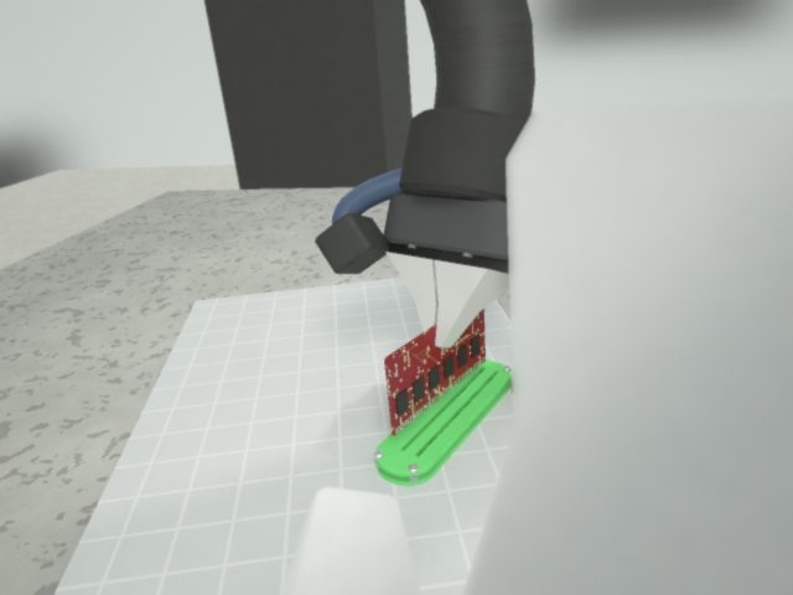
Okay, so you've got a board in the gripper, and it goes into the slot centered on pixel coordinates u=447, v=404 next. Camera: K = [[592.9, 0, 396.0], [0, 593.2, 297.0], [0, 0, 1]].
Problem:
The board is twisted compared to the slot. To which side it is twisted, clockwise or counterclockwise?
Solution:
Clockwise
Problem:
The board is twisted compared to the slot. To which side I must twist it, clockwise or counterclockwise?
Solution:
Counterclockwise
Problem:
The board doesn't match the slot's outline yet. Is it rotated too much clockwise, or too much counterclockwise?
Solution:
It's rotated too much clockwise.
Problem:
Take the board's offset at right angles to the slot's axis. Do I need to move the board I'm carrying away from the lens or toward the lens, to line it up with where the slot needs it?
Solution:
I need to move it away from the lens.
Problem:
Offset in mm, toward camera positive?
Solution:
3.1 mm
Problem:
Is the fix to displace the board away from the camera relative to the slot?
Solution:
Yes
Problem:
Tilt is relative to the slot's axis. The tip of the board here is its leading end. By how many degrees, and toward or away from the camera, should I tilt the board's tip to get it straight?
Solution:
2 degrees, away from the camera.
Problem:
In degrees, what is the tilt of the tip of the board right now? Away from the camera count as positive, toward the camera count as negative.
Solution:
-2°
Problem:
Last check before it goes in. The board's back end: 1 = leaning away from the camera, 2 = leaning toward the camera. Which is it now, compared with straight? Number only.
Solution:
1
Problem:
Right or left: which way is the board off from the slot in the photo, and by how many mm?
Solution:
Left, 1.9 mm
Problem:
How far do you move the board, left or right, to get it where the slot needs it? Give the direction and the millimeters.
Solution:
1.9 mm right
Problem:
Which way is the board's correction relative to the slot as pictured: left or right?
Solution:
Right
